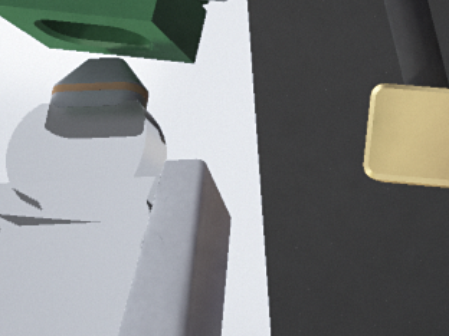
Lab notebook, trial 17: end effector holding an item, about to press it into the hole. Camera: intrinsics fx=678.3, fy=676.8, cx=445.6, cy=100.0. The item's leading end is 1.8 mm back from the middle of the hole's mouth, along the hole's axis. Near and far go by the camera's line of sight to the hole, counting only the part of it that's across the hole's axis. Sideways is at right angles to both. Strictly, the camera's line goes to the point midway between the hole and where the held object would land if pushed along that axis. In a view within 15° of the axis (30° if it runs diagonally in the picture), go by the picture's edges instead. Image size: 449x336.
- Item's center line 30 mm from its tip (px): (68, 271)
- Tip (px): (107, 62)
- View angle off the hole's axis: 73.4°
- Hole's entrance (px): (95, 36)
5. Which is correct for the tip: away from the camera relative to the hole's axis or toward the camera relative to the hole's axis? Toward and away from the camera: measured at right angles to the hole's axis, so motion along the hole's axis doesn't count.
Away
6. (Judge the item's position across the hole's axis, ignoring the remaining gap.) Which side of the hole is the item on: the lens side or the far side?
the far side
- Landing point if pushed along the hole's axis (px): (110, 50)
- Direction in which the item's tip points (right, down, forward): [-0.05, -0.91, 0.42]
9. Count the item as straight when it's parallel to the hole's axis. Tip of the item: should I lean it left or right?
Right.
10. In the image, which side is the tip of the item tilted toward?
Left
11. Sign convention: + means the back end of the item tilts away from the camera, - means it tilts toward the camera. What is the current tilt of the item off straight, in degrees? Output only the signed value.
-11.6
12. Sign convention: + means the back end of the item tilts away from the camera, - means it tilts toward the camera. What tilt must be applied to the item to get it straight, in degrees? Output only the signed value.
+11.6
